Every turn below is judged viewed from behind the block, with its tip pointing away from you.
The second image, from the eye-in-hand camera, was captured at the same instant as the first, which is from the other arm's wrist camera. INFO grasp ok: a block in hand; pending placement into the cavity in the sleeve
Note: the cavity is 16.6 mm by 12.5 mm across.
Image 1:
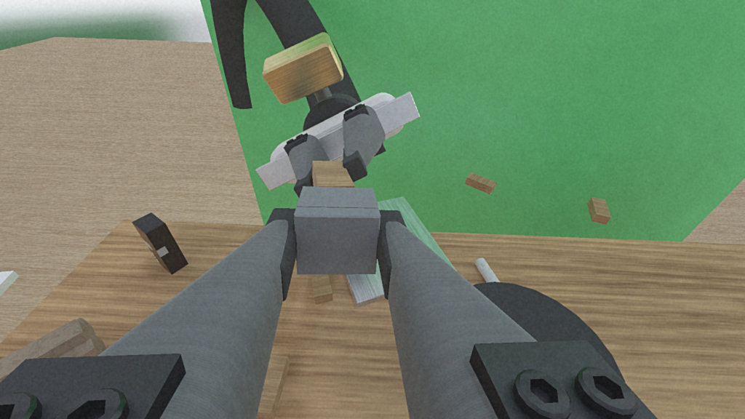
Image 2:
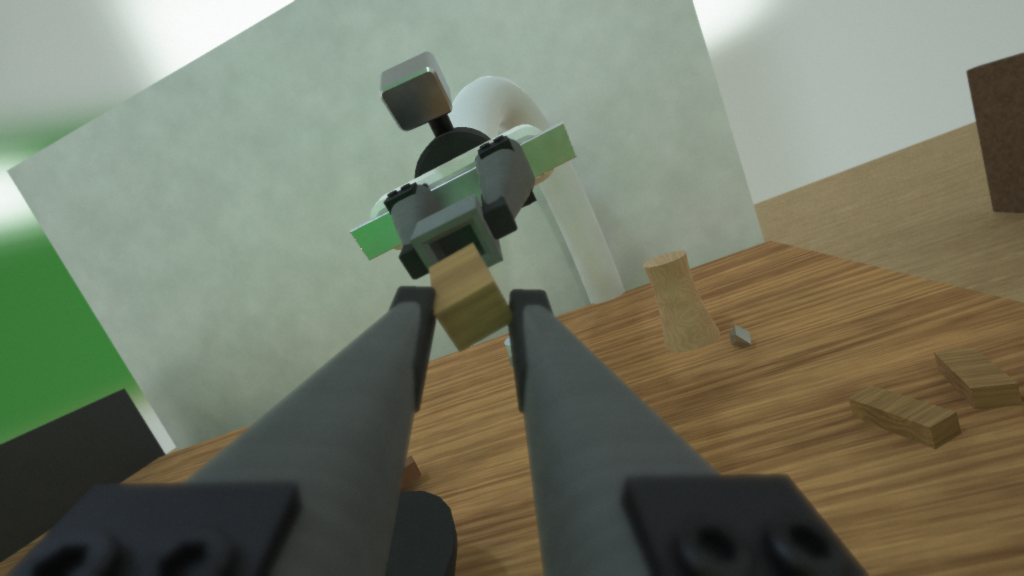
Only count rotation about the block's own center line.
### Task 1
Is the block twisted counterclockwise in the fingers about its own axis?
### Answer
yes
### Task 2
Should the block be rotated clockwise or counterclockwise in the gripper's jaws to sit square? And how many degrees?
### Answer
31 degrees clockwise
